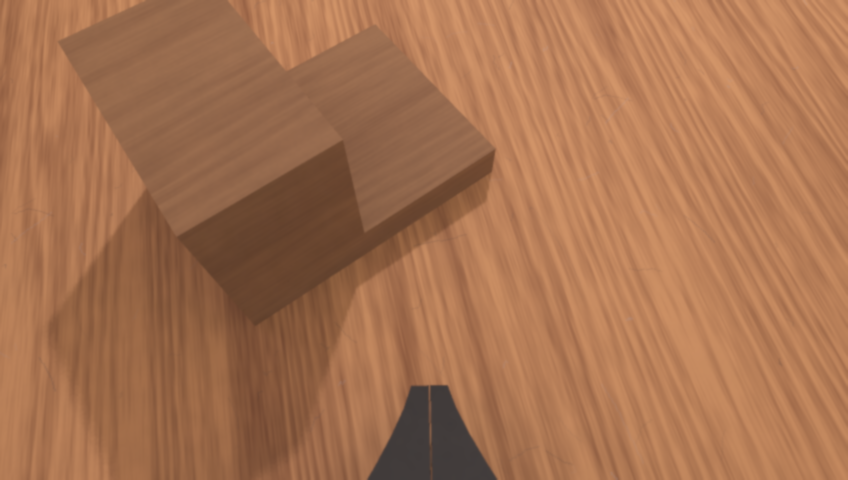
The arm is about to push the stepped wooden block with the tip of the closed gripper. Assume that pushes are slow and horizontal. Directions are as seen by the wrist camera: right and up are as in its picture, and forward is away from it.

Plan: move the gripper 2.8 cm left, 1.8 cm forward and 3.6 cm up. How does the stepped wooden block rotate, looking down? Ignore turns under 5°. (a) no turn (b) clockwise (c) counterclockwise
a

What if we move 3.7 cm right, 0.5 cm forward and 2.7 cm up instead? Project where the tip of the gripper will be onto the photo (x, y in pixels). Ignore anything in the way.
[606, 268]

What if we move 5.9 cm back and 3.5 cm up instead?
[435, 215]
